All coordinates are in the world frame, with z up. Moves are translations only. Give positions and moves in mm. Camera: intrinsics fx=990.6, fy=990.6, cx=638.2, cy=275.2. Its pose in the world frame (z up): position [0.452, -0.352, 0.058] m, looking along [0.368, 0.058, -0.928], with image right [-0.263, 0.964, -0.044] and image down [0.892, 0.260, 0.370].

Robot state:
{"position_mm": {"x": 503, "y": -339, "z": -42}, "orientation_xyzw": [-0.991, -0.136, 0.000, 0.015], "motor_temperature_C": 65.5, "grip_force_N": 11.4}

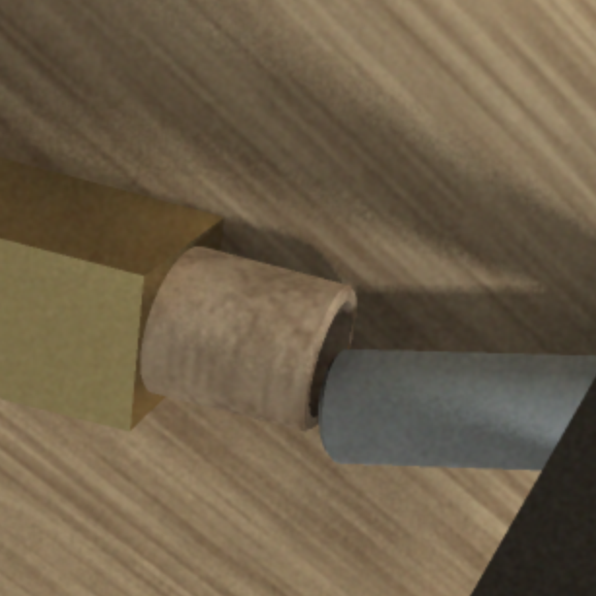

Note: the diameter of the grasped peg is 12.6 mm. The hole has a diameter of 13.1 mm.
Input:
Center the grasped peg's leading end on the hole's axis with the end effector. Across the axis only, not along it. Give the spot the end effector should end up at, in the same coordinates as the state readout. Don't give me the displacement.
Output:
{"x": 498, "y": -339, "z": -42}
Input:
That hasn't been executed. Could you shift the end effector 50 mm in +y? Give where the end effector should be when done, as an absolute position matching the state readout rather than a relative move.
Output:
{"x": 503, "y": -289, "z": -42}
